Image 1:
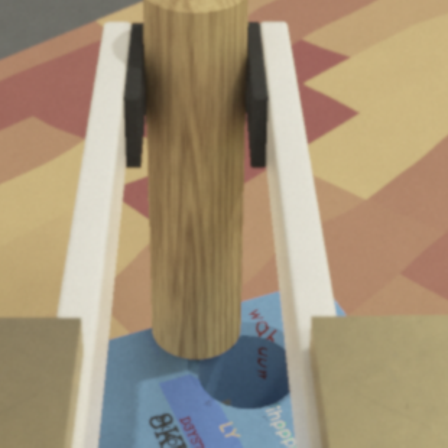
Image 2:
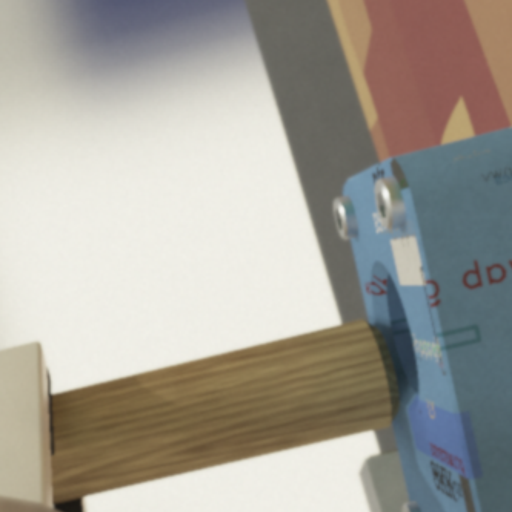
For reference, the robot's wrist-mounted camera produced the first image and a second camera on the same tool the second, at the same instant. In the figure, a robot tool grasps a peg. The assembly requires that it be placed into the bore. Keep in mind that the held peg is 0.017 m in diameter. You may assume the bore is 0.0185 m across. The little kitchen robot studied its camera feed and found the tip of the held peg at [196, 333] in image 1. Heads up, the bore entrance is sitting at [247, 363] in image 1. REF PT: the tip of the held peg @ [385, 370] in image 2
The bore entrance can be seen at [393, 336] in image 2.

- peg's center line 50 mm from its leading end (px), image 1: [195, 110]
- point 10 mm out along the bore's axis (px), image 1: [248, 322]
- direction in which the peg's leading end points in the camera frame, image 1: [0.00, 0.89, 0.46]
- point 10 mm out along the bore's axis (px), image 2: [324, 353]
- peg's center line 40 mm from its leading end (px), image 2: [128, 430]
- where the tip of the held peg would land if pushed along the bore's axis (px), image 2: [386, 370]
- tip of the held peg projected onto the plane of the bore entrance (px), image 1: [196, 334]
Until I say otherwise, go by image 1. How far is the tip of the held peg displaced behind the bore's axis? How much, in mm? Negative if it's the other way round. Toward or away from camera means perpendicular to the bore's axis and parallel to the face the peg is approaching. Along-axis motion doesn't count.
7.5
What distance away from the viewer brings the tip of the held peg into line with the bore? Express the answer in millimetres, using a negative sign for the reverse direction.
-7.5
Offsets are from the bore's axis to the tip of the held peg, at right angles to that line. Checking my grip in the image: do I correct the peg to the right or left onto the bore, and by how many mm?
Right, 9.6 mm
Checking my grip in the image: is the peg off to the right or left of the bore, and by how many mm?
Left, 9.6 mm
